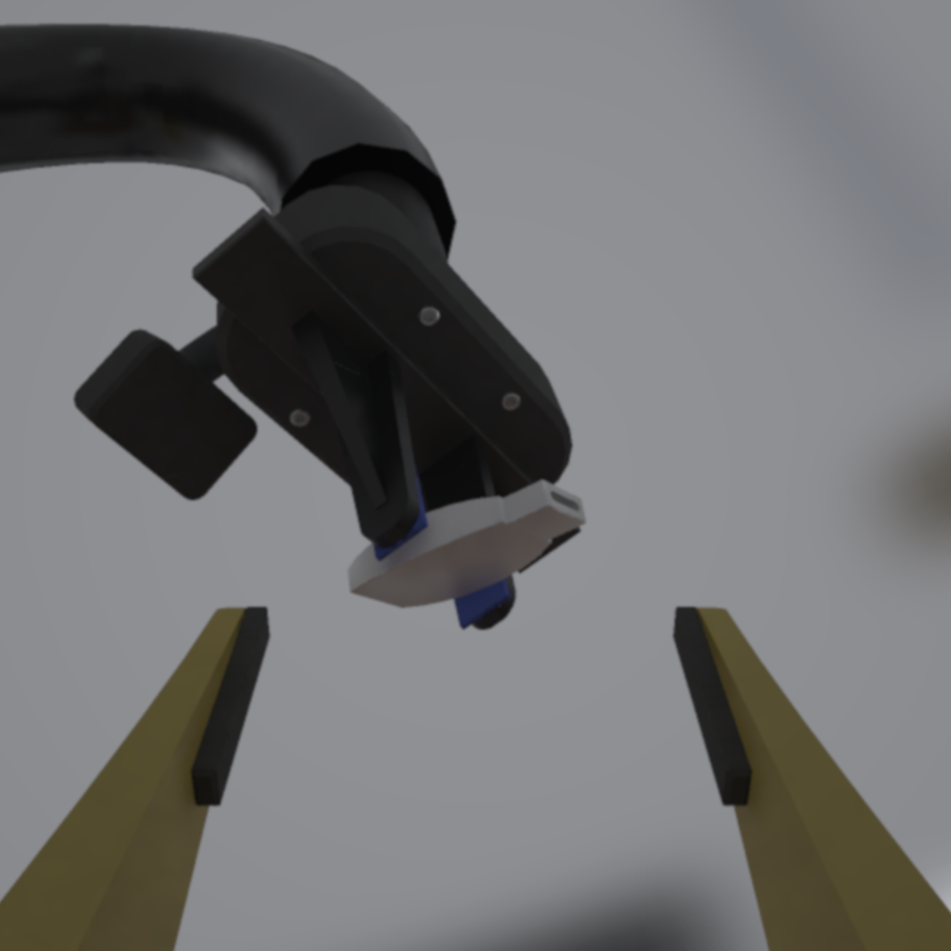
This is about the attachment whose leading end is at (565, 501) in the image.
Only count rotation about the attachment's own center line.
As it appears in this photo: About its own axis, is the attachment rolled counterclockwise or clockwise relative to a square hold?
Counterclockwise
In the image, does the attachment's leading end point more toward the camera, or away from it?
Toward
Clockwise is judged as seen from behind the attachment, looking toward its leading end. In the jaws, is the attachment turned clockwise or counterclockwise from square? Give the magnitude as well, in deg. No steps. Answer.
Clockwise, 19.8 degrees
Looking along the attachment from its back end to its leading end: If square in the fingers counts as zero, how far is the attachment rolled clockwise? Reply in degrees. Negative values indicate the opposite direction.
19.8
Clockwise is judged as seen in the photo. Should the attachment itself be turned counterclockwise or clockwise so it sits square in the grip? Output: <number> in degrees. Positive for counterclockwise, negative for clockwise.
-19.8
